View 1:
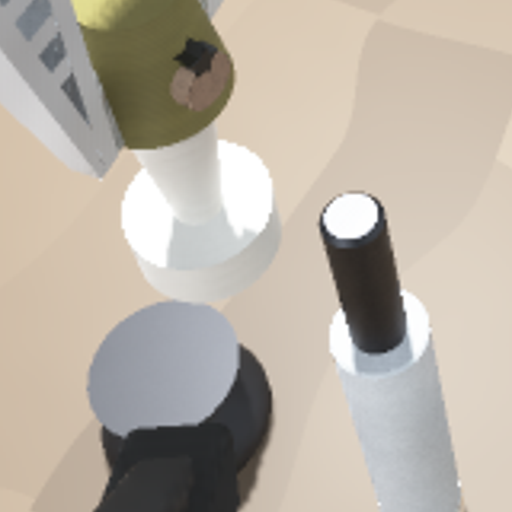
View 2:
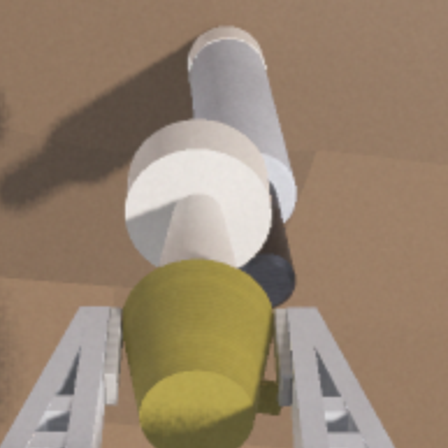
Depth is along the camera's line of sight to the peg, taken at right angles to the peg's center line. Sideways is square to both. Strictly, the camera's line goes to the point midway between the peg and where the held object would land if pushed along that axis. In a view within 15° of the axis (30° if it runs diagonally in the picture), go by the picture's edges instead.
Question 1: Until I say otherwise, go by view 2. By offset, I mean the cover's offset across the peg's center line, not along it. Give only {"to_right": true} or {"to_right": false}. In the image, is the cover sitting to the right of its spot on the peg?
{"to_right": false}

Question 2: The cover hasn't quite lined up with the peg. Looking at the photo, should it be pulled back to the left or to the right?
It should be pulled back to the right.

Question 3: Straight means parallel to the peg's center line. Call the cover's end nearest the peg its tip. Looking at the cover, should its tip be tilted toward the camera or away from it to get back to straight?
away

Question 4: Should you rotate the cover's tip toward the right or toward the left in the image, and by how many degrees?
Toward the left, 3°

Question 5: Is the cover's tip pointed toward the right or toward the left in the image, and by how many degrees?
Toward the right, 3°

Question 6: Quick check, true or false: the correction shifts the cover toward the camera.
False
